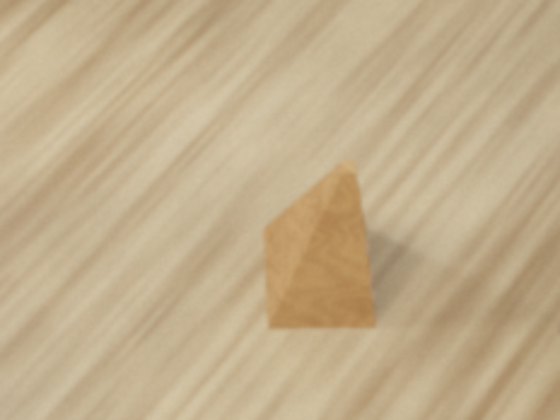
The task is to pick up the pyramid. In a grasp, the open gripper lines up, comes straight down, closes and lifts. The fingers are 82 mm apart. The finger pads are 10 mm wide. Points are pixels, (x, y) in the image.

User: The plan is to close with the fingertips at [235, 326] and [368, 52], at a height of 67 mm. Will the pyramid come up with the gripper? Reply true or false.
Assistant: false
